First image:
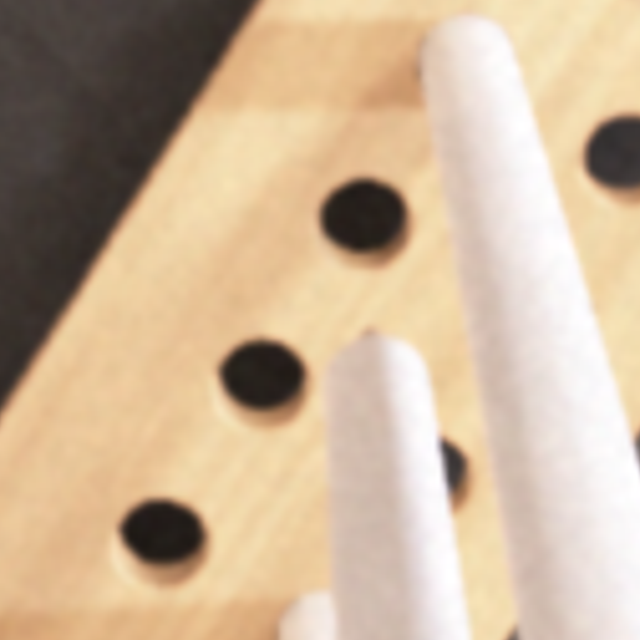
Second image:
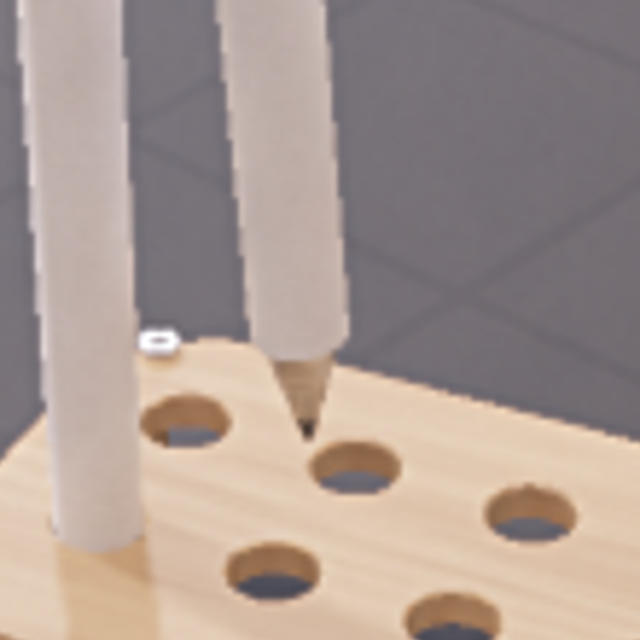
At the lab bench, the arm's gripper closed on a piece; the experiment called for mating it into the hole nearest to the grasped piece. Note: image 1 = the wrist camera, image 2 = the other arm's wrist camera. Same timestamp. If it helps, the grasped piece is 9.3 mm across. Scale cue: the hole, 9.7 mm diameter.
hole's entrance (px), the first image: (363, 225)
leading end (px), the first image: (369, 332)
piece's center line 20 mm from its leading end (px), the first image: (378, 428)
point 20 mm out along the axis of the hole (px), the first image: (370, 317)
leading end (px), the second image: (308, 438)
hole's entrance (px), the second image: (273, 570)
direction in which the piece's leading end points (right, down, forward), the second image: [0.08, 0.72, 0.69]
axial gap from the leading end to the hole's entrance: 15.5 mm
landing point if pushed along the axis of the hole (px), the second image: (309, 567)
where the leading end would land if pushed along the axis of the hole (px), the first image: (363, 259)

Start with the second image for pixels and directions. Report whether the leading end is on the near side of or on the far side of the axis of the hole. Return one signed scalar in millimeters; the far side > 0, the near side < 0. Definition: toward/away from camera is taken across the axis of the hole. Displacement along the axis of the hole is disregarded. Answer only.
0.4

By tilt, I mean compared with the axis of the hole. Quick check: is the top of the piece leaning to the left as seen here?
Yes.

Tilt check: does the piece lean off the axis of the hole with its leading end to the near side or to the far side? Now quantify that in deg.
0.2° to the far side
